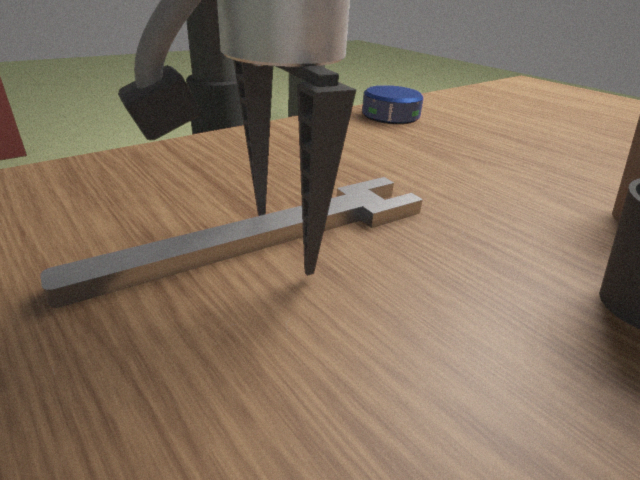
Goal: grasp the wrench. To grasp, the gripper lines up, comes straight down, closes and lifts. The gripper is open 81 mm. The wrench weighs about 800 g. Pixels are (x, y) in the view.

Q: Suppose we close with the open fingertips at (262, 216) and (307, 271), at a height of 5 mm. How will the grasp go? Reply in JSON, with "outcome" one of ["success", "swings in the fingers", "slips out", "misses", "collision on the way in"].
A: {"outcome": "success"}
